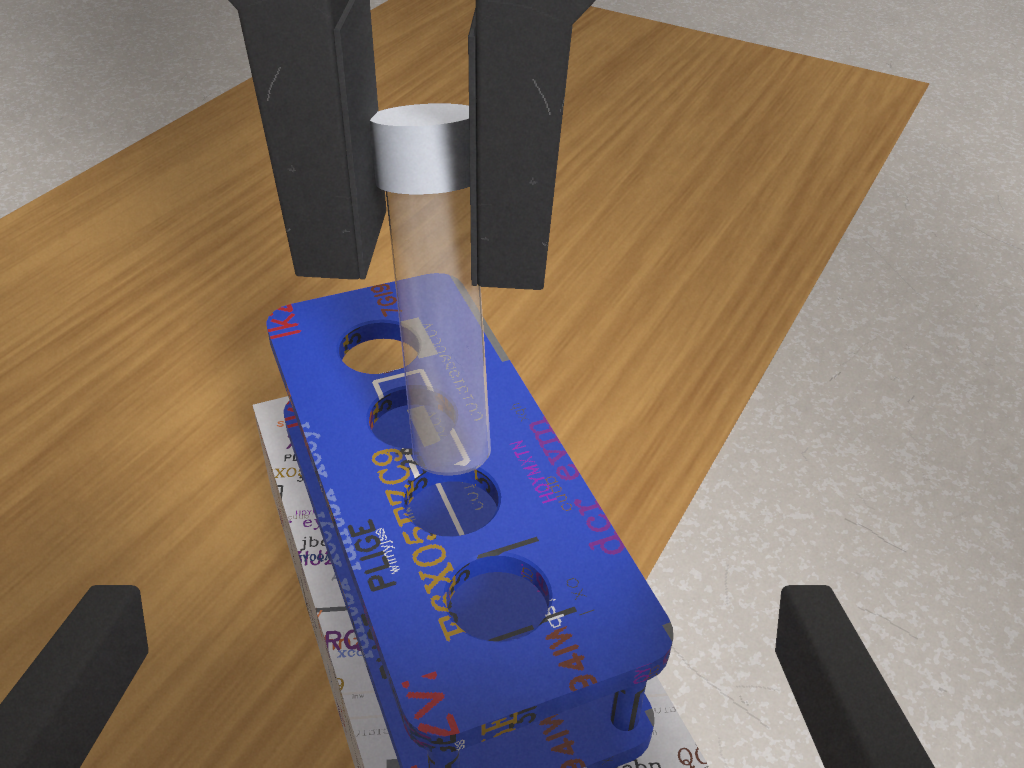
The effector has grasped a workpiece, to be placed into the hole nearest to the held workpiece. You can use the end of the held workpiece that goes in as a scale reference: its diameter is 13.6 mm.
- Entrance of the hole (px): (451, 497)
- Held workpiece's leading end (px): (452, 456)
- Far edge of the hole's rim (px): (450, 463)
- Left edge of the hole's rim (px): (404, 499)
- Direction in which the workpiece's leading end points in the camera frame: [0.04, 0.89, 0.45]
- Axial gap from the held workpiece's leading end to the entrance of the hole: 6.7 mm
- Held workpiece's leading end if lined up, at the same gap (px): (450, 471)

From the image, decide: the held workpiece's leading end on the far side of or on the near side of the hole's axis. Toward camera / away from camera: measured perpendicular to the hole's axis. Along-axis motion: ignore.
Far side

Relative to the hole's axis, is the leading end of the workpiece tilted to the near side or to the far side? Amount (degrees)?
Near side, 16 degrees

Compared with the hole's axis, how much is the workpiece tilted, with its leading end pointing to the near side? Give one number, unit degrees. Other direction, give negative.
16

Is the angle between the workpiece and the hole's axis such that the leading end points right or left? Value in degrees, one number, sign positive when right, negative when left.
2

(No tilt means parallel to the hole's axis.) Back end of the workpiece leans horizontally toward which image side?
Left
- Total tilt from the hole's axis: 16 degrees
